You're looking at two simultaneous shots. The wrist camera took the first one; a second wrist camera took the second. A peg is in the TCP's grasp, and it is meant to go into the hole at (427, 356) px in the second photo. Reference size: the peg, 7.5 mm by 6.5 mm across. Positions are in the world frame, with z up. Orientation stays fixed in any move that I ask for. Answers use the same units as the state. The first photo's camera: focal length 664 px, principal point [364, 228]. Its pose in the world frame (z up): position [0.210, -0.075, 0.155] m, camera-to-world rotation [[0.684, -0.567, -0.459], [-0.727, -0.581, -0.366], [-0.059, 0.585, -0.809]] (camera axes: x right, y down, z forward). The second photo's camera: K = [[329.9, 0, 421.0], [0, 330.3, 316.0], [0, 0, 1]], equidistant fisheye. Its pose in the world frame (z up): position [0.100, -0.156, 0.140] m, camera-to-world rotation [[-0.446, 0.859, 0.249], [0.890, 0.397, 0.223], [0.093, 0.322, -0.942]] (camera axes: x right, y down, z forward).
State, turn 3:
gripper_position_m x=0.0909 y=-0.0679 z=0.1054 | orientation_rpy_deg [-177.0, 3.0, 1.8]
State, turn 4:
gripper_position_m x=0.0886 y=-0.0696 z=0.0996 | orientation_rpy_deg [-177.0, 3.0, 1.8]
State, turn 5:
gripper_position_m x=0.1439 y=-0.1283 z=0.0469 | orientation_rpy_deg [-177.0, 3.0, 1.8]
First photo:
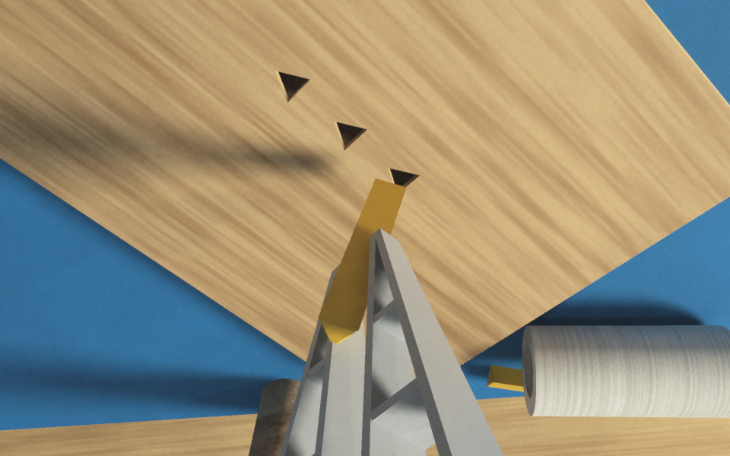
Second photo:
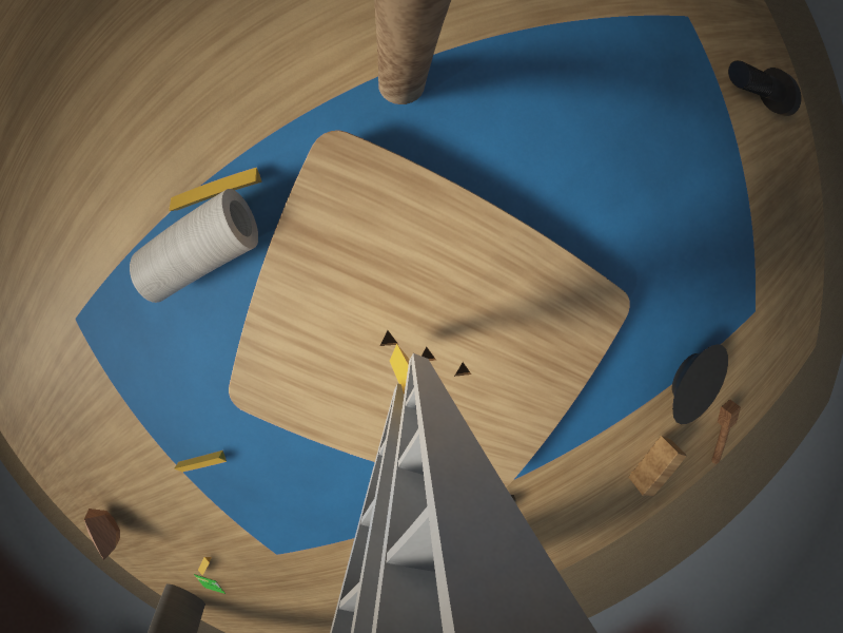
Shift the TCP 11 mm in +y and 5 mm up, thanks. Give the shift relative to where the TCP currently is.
x=0.0000 y=0.0110 z=0.0050
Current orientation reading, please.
[-177.0, 3.0, 1.8]
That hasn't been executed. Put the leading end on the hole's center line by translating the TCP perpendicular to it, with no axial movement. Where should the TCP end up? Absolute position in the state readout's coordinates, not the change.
x=0.1438 y=-0.1146 z=0.0469
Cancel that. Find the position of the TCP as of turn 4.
x=0.0886 y=-0.0696 z=0.0996
